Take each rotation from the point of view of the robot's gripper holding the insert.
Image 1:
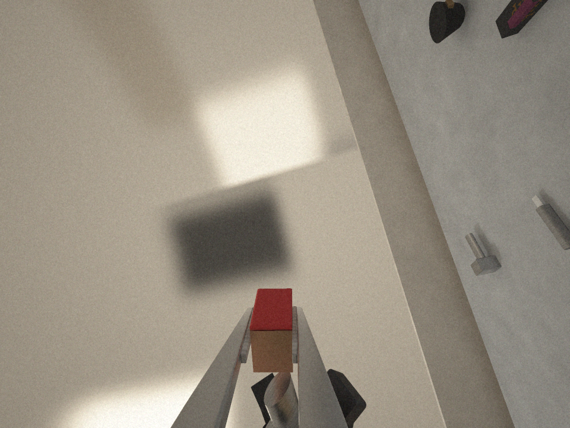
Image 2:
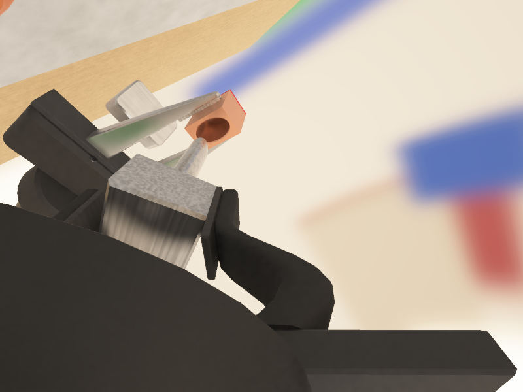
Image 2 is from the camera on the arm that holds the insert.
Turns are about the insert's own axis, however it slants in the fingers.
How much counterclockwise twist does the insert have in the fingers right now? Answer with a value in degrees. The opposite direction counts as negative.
-26
